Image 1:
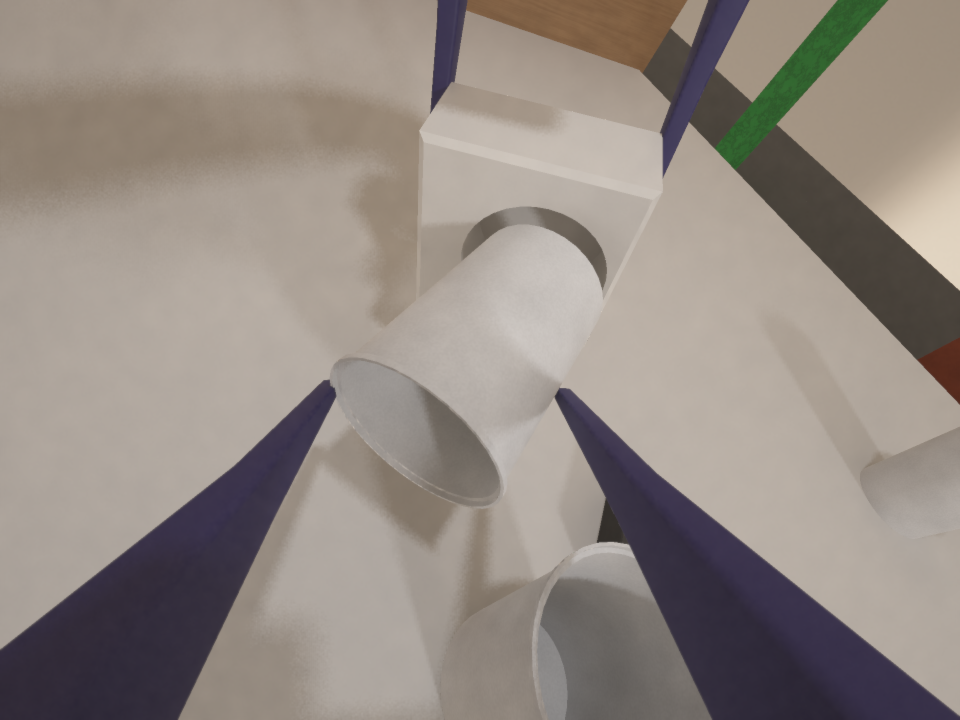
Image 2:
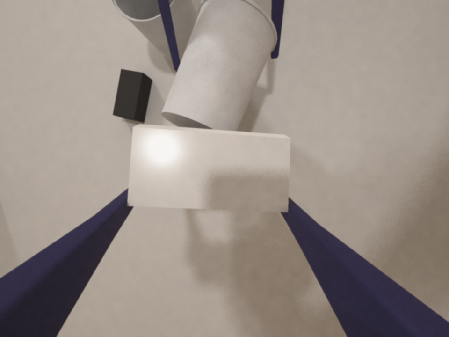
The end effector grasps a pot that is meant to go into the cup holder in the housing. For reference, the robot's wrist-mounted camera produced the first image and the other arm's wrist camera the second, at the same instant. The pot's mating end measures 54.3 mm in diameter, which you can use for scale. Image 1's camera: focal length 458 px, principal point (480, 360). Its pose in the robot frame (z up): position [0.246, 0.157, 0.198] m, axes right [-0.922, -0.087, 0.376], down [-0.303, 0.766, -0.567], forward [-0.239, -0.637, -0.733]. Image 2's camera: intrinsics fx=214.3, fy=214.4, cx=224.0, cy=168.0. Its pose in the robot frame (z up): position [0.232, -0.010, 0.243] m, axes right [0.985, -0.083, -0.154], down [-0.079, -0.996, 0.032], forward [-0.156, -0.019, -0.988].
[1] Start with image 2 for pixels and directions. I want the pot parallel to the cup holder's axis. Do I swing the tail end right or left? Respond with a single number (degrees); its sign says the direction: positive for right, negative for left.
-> -18
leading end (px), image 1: (536, 288)
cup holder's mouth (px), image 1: (531, 271)
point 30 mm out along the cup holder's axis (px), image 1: (518, 324)
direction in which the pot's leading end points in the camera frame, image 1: [0.52, -0.63, 0.57]
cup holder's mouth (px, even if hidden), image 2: (201, 141)
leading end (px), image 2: (196, 129)
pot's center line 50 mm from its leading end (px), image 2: (221, 68)
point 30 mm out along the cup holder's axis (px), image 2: (203, 101)
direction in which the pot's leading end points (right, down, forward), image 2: [-0.37, 0.93, -0.06]
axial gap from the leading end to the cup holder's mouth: 9 mm
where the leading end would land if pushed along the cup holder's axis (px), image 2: (196, 141)
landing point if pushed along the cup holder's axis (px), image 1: (540, 273)
